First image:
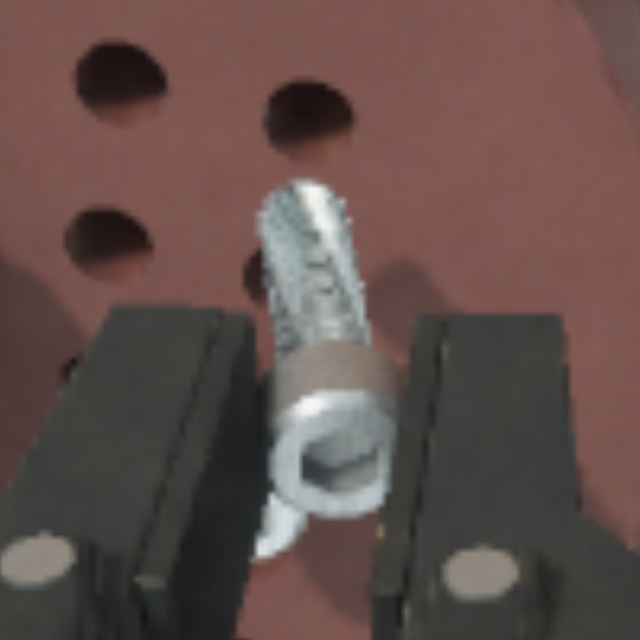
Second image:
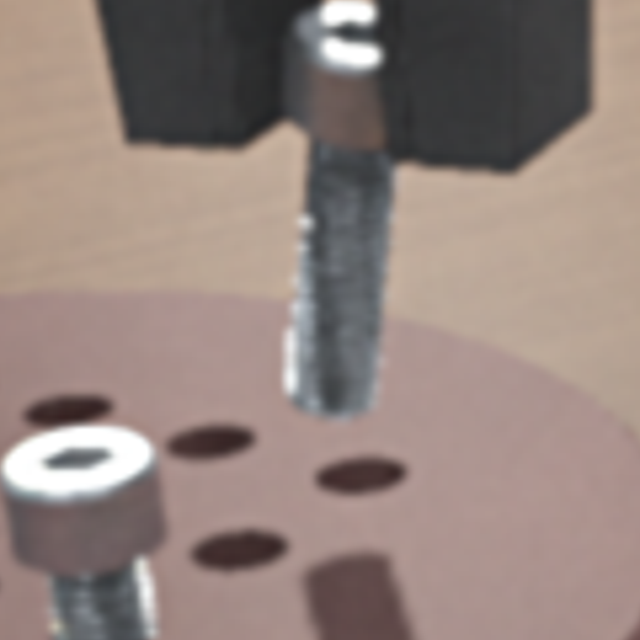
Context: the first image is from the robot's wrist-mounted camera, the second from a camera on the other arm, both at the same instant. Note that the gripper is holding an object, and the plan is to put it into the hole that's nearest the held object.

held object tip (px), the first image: (302, 217)
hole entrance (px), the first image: (309, 122)
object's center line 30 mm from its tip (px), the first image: (336, 423)
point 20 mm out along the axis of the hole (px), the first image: (276, 231)
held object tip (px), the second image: (331, 399)
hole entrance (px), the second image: (361, 475)
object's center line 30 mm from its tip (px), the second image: (359, 87)
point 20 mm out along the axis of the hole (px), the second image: (338, 267)
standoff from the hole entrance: 9 mm
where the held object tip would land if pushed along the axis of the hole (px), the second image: (342, 496)
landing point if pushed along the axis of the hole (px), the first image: (316, 167)

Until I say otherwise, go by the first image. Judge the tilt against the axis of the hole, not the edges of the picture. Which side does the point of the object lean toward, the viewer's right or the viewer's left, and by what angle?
The viewer's left, 13.2°

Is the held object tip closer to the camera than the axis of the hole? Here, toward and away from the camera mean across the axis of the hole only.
no

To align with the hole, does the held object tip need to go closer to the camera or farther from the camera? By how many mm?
closer, 4 mm
